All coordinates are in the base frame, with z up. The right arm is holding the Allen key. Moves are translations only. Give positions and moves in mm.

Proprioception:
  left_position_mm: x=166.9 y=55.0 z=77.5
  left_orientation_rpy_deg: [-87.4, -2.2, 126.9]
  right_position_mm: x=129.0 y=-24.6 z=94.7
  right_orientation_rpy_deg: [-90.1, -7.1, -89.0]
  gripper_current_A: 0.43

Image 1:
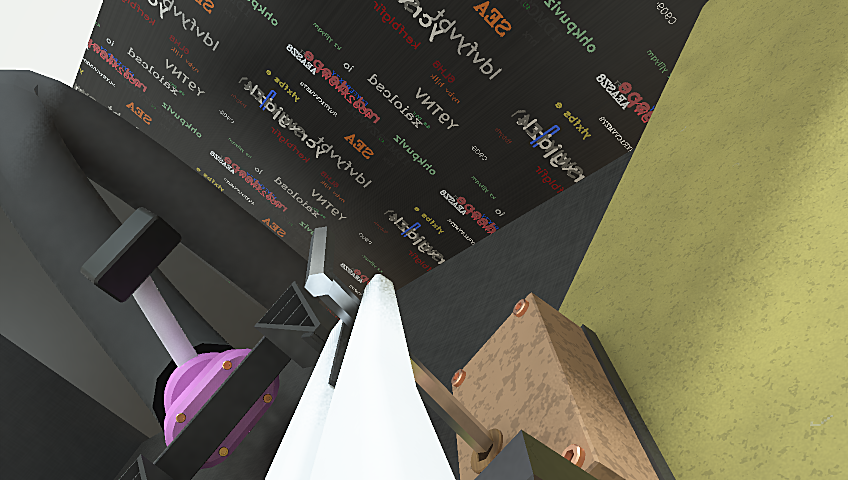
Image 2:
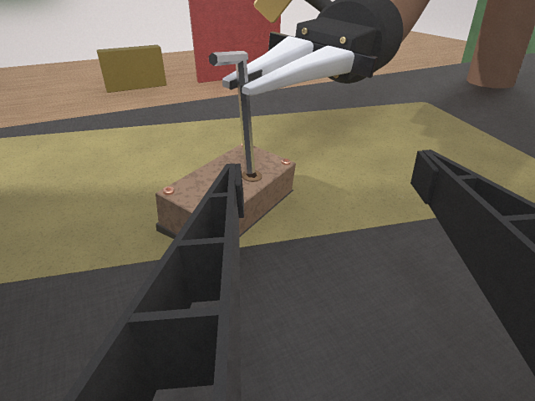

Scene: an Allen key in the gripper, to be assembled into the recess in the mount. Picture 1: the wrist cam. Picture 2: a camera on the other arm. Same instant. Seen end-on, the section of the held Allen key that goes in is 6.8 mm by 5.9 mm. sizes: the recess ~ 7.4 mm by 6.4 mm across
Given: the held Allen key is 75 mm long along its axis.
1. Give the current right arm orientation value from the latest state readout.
[-90.1, -7.1, -89.0]
